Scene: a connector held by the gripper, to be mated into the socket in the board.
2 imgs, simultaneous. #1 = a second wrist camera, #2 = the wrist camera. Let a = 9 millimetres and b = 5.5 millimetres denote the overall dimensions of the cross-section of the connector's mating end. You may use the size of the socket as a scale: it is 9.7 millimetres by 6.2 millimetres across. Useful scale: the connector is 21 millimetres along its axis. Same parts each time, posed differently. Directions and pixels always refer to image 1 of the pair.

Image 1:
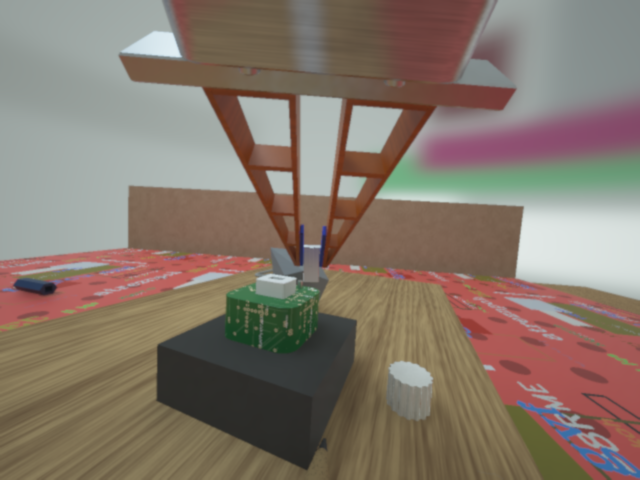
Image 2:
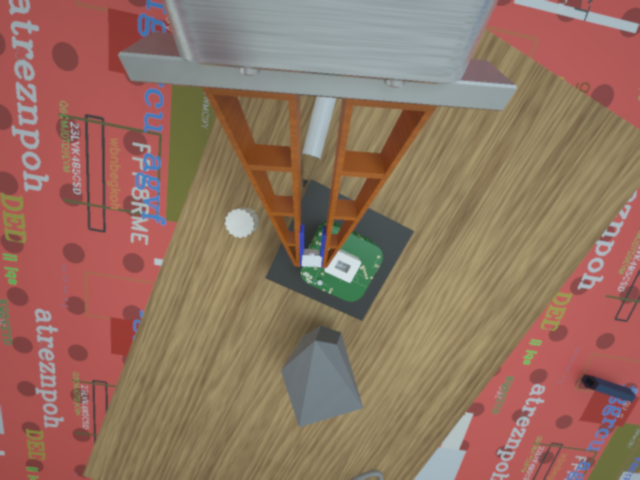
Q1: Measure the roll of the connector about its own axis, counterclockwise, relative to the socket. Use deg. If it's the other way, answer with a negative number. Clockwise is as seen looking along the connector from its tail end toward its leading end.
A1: 22

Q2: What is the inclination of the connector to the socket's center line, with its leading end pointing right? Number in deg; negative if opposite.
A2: 2

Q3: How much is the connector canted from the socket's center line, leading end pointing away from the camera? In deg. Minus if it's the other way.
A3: 4
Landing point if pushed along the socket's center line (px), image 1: (310, 283)
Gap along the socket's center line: 1.5 mm

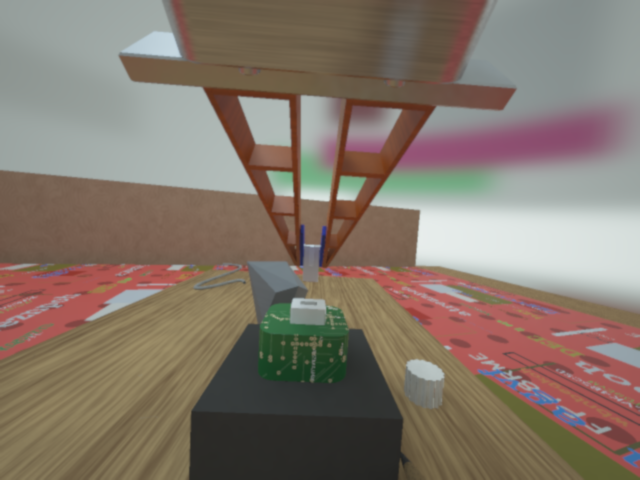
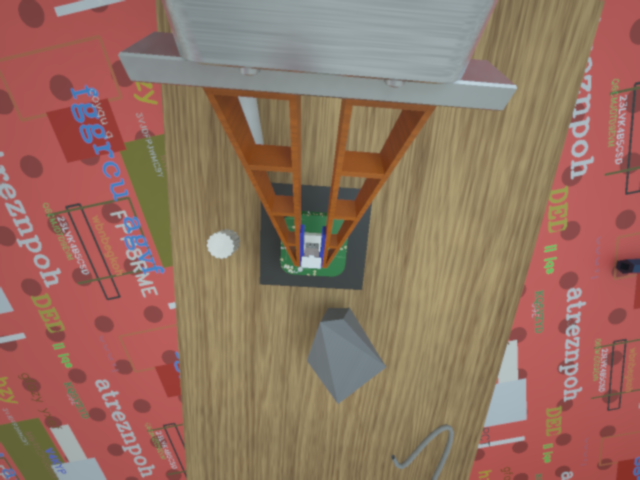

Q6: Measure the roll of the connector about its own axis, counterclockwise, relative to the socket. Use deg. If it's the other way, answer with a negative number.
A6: 0

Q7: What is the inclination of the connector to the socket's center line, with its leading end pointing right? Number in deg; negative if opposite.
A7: 0

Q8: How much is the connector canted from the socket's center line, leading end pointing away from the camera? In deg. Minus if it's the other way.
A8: 0
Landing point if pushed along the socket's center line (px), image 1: (308, 303)
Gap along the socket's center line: 13.4 mm

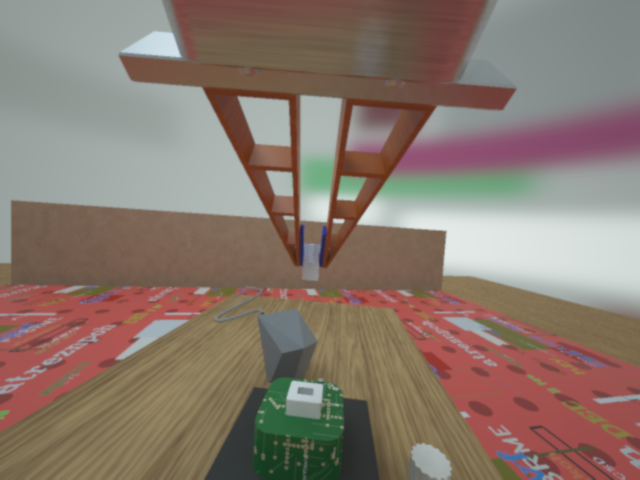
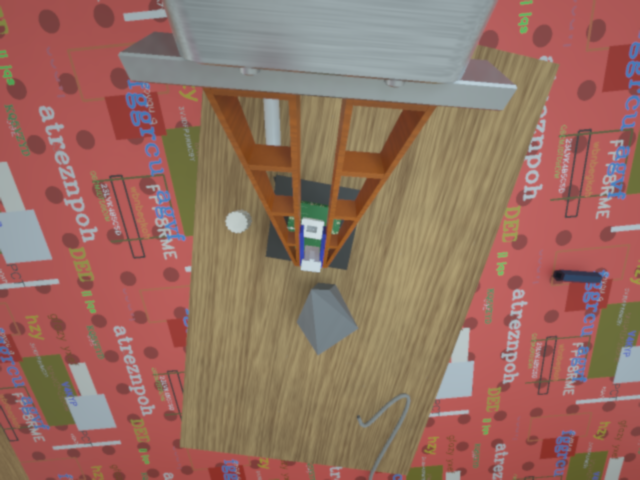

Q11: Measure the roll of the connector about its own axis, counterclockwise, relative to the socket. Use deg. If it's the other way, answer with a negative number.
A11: 3

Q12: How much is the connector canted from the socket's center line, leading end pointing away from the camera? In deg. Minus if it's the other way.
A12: -10
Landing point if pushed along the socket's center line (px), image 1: (303, 390)
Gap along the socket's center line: 66.1 mm

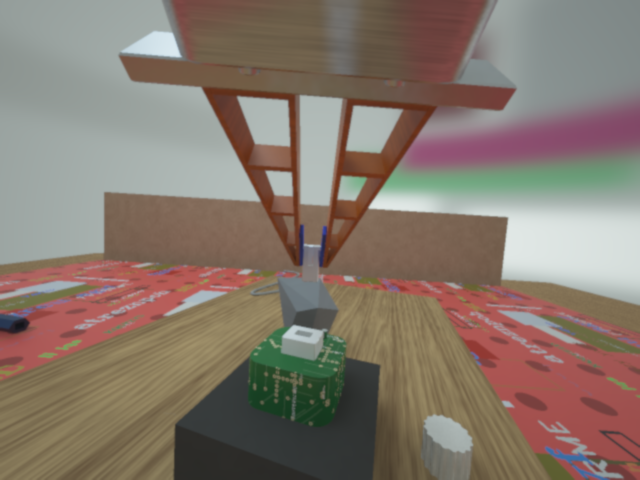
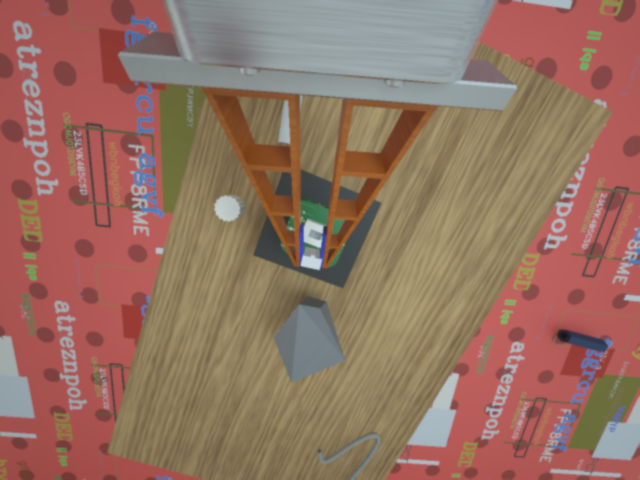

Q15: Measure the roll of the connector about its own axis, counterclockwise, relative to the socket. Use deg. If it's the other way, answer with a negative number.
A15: 8

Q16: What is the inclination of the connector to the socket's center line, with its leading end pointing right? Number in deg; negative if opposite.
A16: 0

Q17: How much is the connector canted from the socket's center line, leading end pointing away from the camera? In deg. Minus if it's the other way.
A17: 0
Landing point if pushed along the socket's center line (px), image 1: (307, 329)
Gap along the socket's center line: 29.4 mm
